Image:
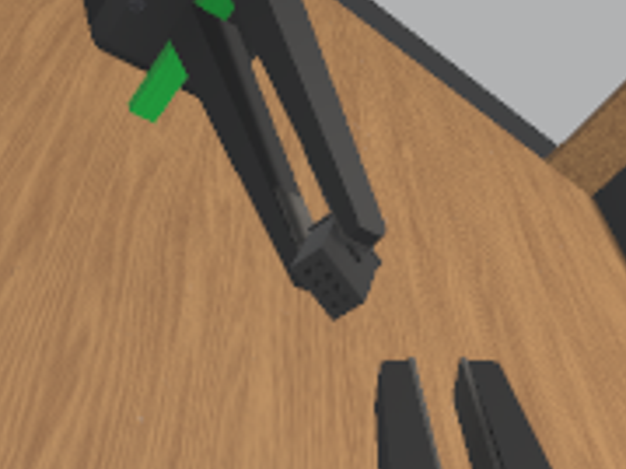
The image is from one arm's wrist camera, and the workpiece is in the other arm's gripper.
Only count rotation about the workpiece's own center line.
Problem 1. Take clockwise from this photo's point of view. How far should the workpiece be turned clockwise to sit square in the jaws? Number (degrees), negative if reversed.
-13
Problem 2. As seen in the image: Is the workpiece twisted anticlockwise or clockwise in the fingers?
clockwise
